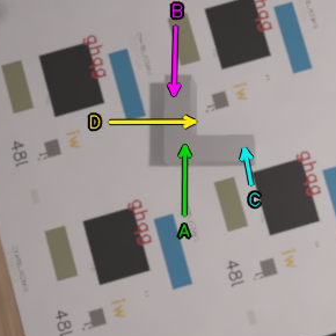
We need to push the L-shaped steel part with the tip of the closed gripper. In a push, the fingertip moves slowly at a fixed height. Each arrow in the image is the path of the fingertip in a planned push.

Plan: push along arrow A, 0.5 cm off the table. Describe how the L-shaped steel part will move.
It slides, and turns clockwise by about 30° (seen from above).
